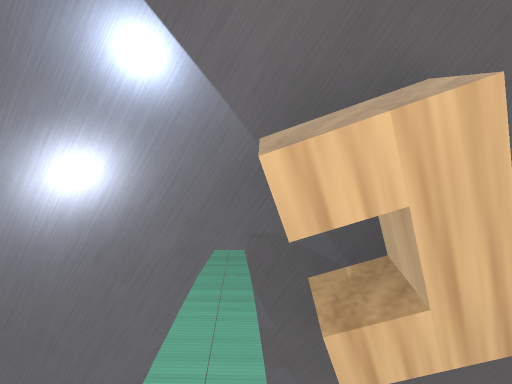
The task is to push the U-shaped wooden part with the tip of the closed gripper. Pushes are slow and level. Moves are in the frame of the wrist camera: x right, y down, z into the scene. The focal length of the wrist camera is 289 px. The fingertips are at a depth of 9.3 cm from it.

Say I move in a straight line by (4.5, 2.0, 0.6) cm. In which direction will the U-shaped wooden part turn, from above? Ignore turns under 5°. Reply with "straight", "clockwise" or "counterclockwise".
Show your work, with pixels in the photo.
The push goes from (231, 264) to (364, 317).
In the photo, it goes mostly right.
The center of mass is at (396, 235). Projected to the push's height, it's at (401, 240).
The push's line passes below the center of mass.
Pushing right, below the center of mass, turns it counterclockwise.
Answer: counterclockwise
